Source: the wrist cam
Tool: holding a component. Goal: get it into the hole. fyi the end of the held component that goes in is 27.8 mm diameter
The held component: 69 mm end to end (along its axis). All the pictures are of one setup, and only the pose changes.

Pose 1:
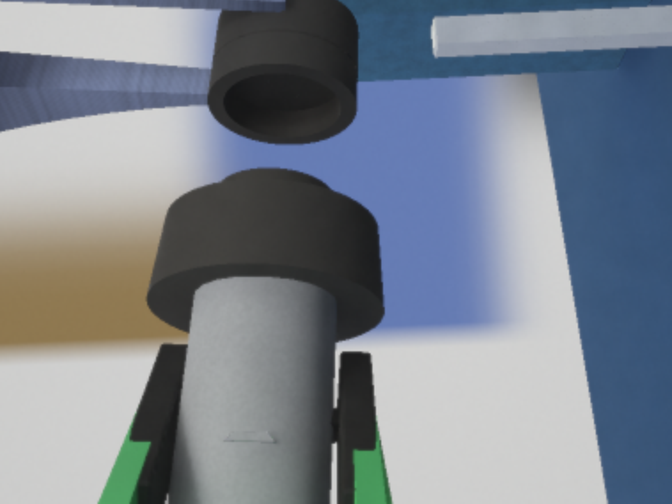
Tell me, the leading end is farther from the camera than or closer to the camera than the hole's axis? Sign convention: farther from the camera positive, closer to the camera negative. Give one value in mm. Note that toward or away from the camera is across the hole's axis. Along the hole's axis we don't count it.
0.0

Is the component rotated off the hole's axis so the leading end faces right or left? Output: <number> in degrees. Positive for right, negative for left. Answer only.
0

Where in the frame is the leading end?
[275, 196]

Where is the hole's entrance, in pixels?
[282, 107]

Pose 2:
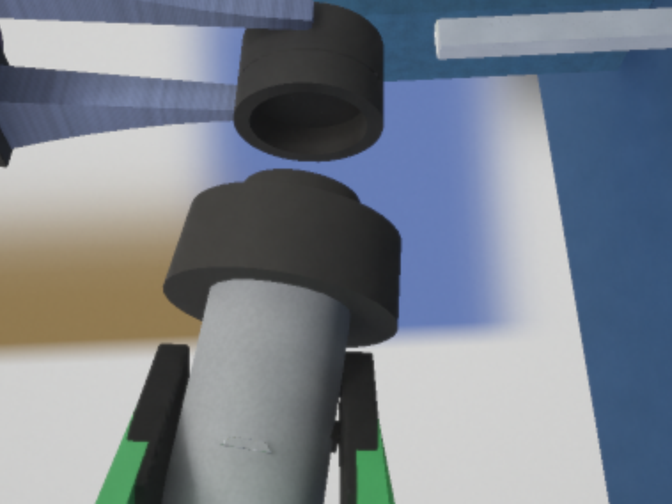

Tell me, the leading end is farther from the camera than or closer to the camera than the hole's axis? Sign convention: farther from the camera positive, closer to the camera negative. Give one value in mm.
-3.2

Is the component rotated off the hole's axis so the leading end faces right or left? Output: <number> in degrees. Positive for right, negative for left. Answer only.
7

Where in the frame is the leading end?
[301, 196]

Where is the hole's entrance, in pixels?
[308, 125]

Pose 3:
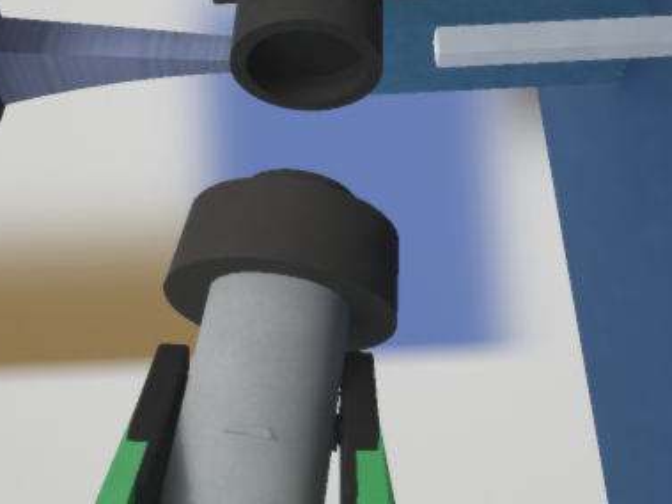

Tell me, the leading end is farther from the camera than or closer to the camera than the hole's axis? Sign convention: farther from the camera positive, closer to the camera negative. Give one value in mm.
11.5

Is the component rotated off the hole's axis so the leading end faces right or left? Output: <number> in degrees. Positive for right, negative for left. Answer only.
6

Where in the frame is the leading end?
[300, 199]

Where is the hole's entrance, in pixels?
[306, 68]

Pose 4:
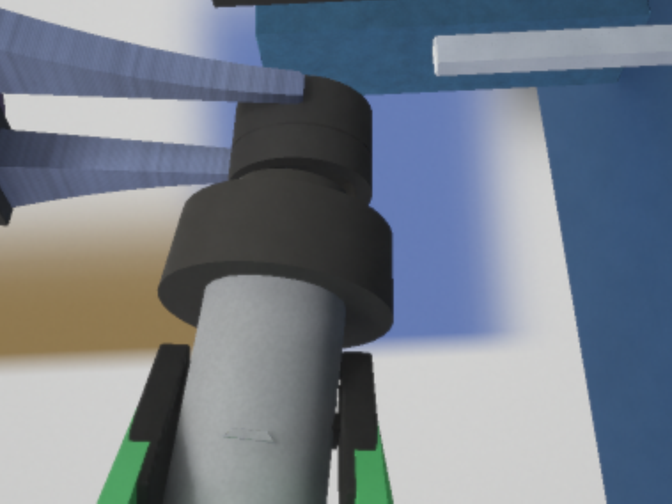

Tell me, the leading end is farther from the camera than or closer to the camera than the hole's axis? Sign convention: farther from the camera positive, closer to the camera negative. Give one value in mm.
-16.9

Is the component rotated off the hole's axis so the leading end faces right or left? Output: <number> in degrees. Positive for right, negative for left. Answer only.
4

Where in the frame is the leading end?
[292, 197]

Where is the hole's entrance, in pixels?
[299, 193]

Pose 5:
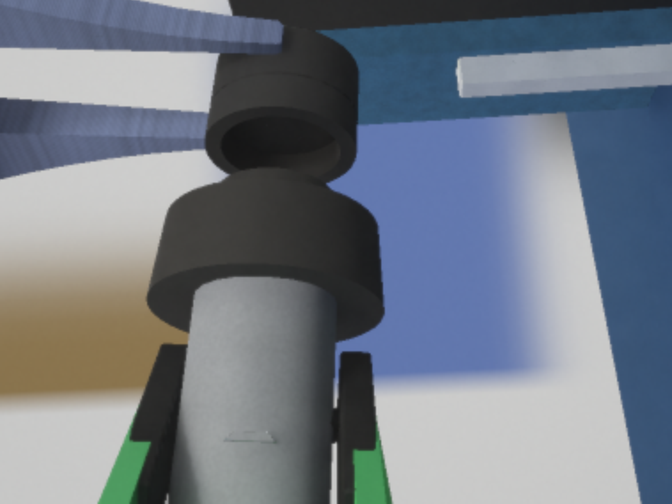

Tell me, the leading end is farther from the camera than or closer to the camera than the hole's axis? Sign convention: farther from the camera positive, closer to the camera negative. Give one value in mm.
-2.3

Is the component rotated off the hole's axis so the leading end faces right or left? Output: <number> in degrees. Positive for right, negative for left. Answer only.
-1

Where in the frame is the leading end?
[275, 196]

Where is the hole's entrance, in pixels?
[280, 150]

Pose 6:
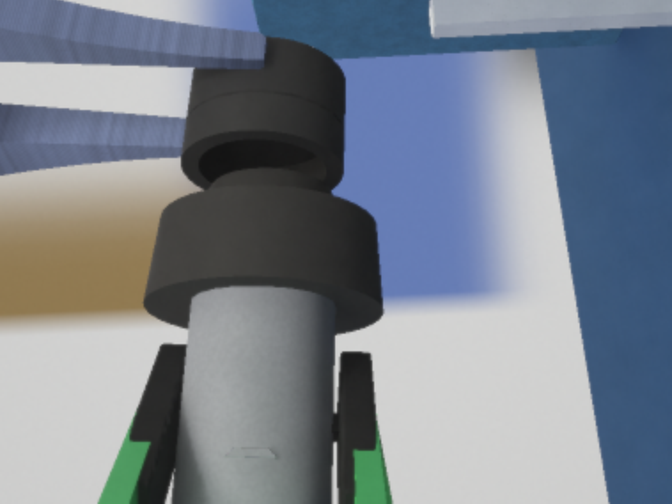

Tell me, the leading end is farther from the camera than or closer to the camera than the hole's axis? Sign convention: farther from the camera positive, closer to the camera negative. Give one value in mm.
2.3

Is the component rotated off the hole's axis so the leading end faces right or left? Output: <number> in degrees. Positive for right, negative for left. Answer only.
-1

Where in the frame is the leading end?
[271, 192]

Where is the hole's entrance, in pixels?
[262, 170]

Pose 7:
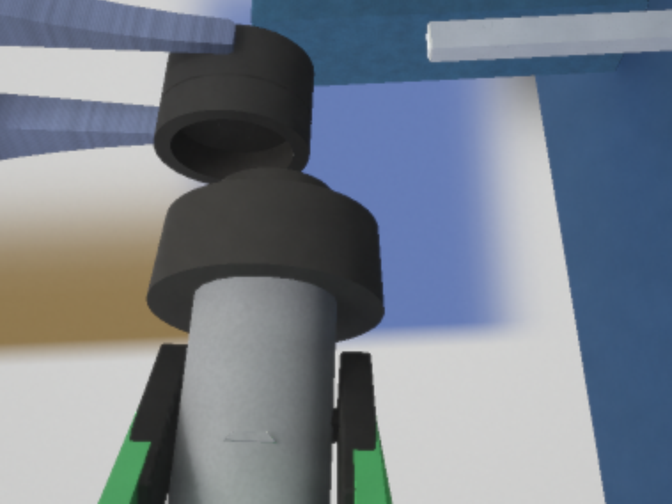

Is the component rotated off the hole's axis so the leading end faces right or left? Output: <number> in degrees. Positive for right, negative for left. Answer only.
0

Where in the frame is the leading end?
[275, 196]

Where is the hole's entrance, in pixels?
[231, 151]

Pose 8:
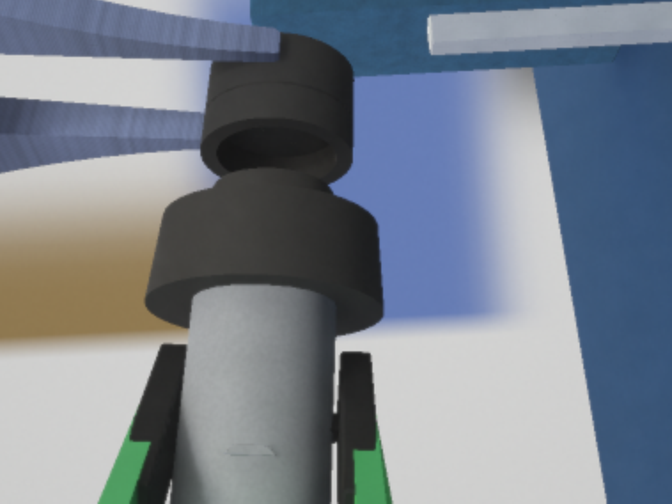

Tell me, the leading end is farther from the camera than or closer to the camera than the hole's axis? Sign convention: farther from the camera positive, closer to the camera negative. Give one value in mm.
-6.4

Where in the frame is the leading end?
[273, 192]

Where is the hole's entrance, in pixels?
[276, 157]
